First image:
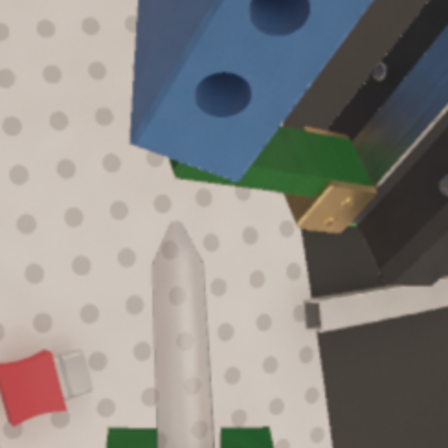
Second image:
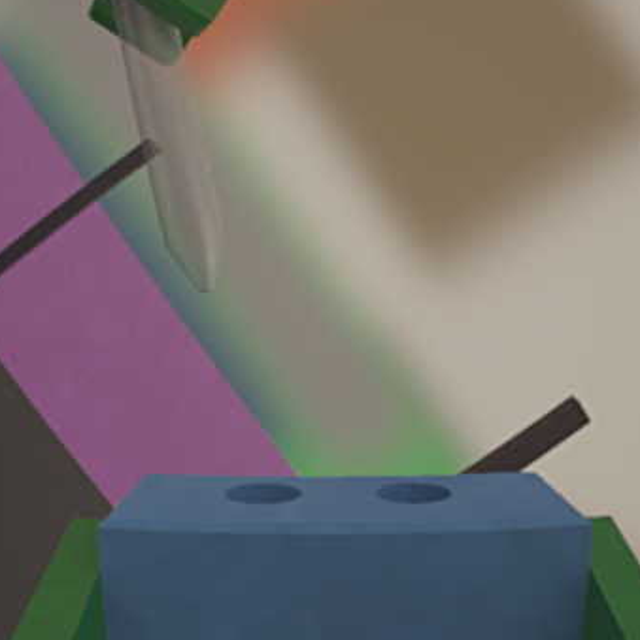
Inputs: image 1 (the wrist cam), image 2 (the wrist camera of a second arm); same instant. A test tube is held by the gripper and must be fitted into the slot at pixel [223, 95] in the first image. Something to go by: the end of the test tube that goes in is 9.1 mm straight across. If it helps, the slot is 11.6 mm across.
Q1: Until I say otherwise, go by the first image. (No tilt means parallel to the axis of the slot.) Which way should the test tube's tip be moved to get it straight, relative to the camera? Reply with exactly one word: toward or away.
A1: away
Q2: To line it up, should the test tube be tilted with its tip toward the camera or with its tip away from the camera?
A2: Tilt it 15° with its tip away from the camera.
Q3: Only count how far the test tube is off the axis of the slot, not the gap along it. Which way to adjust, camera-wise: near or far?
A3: Near.
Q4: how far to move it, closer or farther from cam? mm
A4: closer, 4.7 mm
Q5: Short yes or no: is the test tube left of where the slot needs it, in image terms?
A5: Yes
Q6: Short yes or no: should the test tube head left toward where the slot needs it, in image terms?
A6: No
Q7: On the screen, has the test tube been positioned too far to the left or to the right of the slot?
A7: It has been positioned too far to the left.
